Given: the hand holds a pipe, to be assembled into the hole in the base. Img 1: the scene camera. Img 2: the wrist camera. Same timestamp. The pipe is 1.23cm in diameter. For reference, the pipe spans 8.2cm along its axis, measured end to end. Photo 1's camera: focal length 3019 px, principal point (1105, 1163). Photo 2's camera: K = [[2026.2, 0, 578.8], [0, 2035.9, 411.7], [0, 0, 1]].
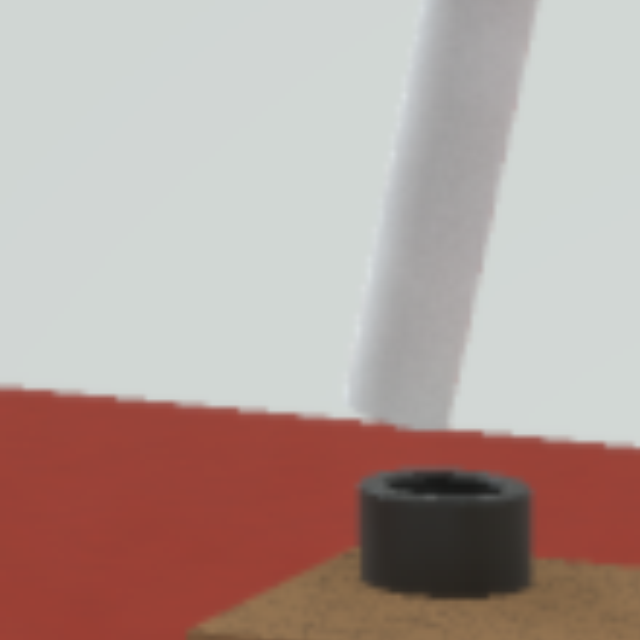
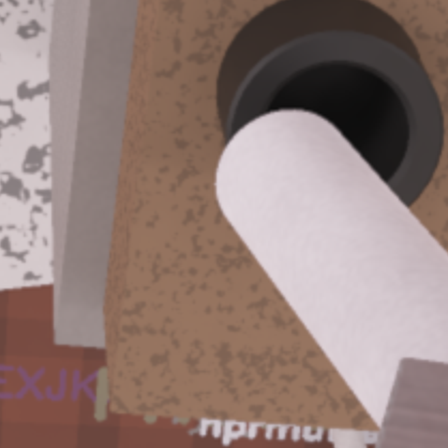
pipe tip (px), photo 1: (395, 412)
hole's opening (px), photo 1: (445, 484)
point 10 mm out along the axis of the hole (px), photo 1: (444, 397)
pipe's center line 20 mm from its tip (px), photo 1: (431, 241)
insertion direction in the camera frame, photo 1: [-0.07, 0.92, 0.39]
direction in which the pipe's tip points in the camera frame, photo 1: [-0.29, 0.87, 0.39]
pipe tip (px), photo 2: (283, 176)
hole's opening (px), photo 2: (336, 138)
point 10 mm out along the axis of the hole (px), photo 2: (351, 181)
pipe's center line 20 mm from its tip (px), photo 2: (364, 276)
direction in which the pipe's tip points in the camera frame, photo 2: [-0.43, -0.49, 0.76]
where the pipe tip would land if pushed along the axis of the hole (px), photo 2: (274, 142)
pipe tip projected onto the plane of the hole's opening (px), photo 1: (397, 481)
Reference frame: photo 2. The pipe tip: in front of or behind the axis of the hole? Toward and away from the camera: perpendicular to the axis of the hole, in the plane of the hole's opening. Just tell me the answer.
in front
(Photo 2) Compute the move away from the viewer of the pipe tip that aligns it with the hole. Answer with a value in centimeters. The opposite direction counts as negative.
0.13
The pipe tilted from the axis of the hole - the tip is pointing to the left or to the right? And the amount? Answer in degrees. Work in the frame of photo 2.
left, 11.8 degrees
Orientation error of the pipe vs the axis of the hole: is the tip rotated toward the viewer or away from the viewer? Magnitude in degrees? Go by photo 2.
toward, 5.0 degrees
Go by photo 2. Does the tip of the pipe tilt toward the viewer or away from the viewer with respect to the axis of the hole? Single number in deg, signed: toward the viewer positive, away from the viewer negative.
5.0
